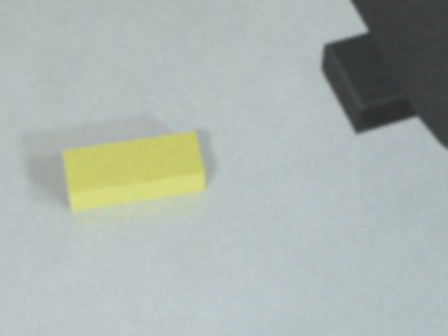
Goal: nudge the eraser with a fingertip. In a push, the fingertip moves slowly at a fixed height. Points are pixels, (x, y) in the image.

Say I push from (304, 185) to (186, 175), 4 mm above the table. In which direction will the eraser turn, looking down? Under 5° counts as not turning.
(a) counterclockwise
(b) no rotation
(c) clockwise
b
